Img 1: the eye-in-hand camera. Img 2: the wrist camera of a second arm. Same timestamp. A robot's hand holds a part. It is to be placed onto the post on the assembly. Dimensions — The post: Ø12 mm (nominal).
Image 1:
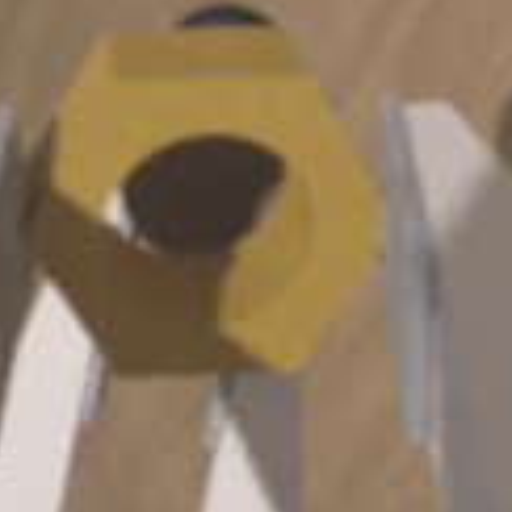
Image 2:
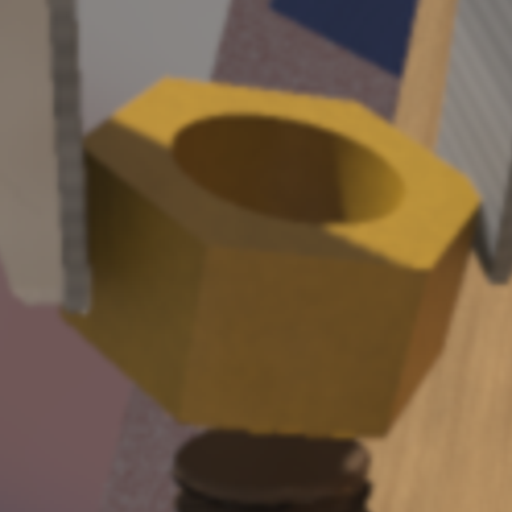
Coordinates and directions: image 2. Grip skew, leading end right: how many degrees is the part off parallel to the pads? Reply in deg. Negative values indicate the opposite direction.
-8.1
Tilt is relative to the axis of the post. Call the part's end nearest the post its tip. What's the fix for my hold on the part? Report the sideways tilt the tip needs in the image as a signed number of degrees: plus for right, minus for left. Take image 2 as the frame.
10.8°
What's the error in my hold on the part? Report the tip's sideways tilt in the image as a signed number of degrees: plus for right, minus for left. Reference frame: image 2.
-10.8°
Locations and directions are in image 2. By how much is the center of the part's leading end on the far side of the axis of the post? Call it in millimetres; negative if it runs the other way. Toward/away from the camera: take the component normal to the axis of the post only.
1
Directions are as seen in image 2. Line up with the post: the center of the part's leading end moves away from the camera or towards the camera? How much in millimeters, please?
1 mm towards
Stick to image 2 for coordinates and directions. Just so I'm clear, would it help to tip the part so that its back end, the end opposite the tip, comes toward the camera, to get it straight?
No
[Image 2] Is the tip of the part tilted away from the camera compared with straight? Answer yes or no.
yes
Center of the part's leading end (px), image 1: (190, 169)
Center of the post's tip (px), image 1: (201, 180)
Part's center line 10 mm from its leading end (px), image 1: (209, 231)
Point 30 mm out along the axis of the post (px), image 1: (182, 260)
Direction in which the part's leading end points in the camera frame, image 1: [-0.13, -0.39, 0.91]
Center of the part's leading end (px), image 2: (257, 339)
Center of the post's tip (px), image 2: (271, 452)
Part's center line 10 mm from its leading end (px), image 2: (288, 170)
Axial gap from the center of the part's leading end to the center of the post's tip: 6 mm
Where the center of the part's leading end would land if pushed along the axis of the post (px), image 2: (259, 444)
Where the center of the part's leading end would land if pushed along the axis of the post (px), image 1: (194, 157)
